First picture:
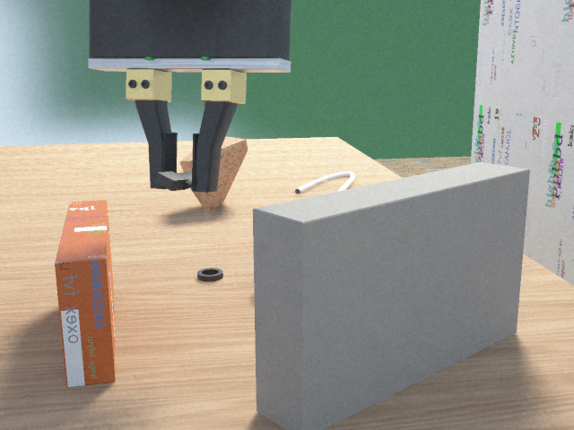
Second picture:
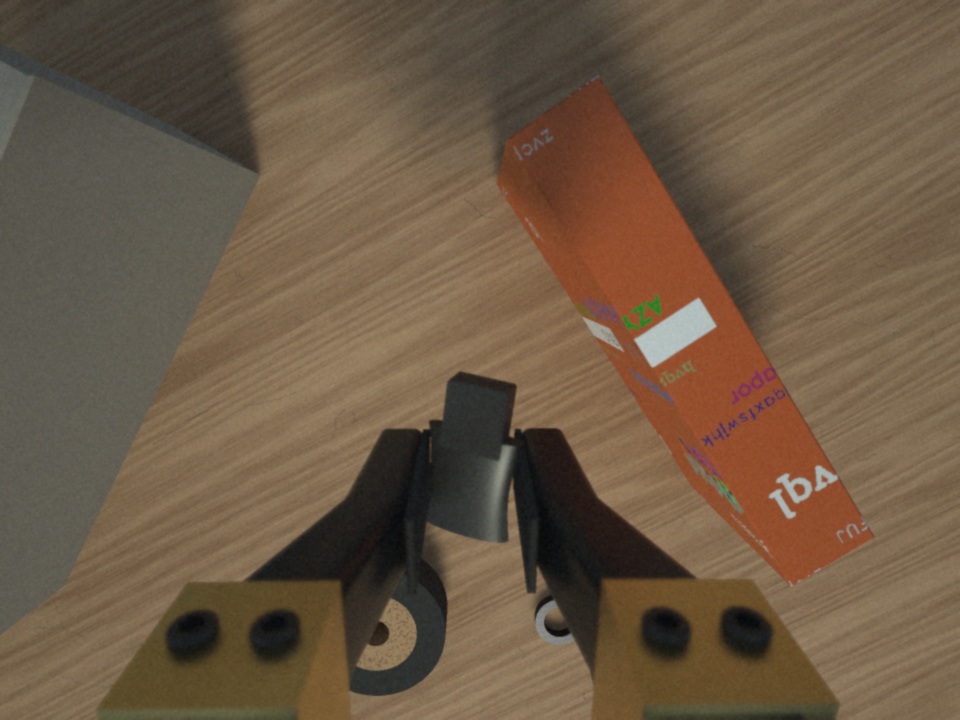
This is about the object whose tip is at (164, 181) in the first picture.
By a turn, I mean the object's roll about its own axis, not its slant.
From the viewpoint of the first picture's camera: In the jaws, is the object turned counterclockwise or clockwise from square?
Clockwise
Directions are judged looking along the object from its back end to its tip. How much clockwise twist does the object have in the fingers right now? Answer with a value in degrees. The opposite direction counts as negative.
-19
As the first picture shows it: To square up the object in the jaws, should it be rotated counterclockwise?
Yes
